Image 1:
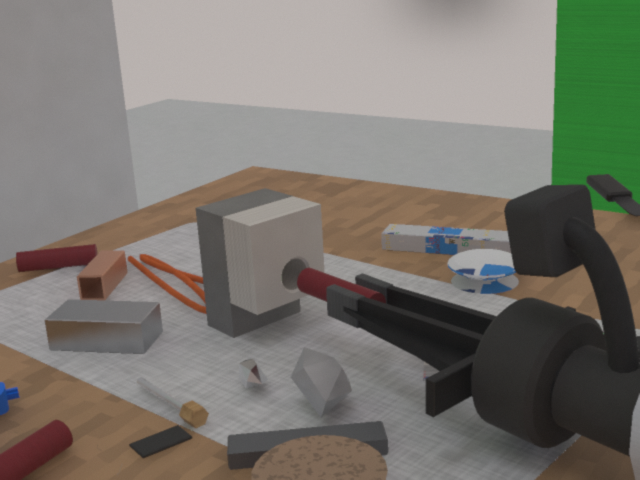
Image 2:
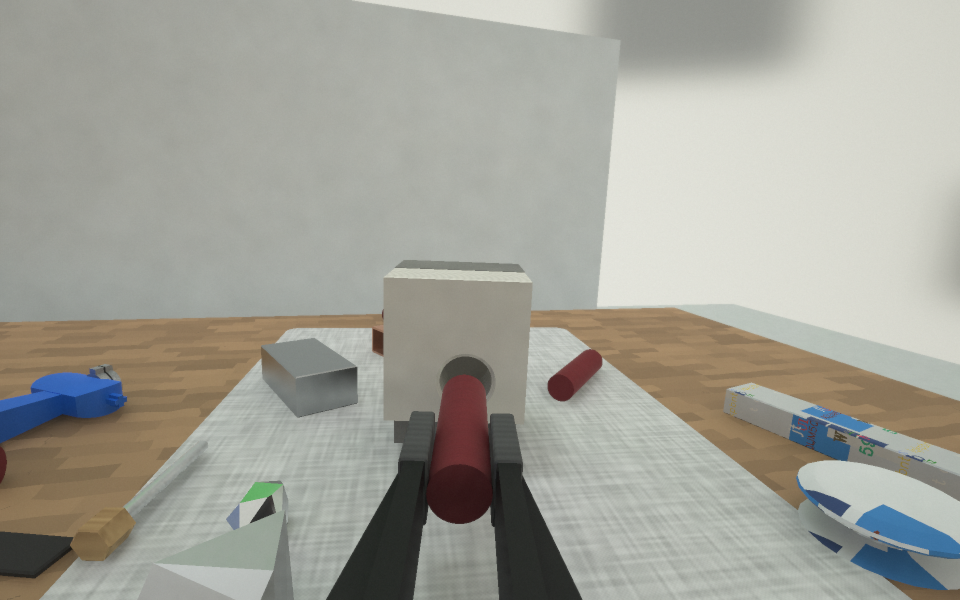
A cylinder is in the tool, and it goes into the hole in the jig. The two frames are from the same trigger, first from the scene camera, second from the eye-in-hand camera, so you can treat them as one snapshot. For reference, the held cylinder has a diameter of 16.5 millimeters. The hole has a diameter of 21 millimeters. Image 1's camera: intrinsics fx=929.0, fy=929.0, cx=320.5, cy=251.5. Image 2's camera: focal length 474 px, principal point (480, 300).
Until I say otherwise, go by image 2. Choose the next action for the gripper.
It's lined up and straight, so slide it straight in.
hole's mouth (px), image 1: (295, 274)
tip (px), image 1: (307, 280)
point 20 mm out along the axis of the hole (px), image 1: (316, 282)
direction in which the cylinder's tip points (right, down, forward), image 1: [-0.66, -0.22, 0.72]
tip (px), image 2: (464, 395)
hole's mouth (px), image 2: (465, 382)
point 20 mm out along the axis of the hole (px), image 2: (464, 403)
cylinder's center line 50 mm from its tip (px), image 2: (460, 467)
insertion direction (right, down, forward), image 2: [-0.02, -0.20, 0.98]
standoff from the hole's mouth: 12 mm
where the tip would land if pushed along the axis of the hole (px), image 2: (464, 383)
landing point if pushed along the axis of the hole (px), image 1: (295, 275)
